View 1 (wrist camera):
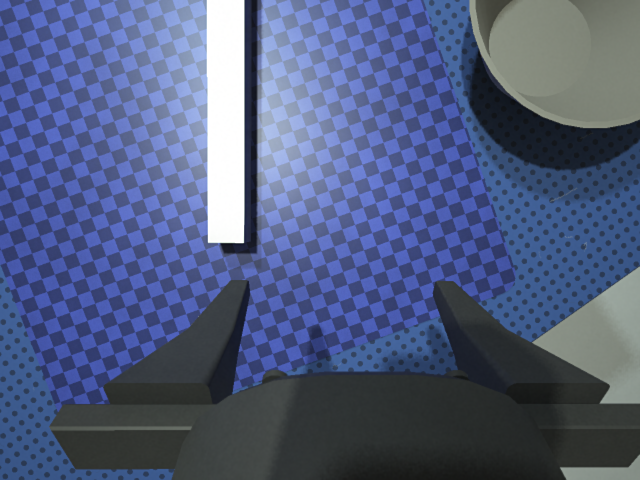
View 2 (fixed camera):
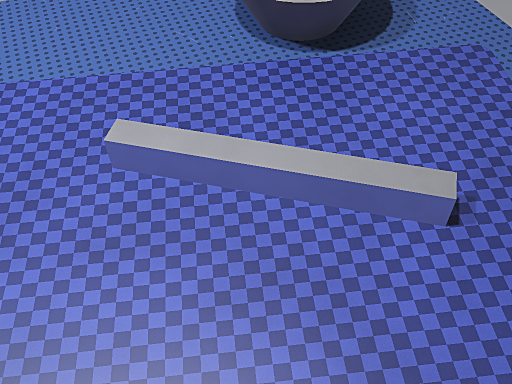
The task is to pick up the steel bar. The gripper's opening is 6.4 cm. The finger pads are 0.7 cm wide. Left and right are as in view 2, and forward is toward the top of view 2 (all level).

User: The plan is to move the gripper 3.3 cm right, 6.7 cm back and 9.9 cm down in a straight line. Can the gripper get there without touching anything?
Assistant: Yes.
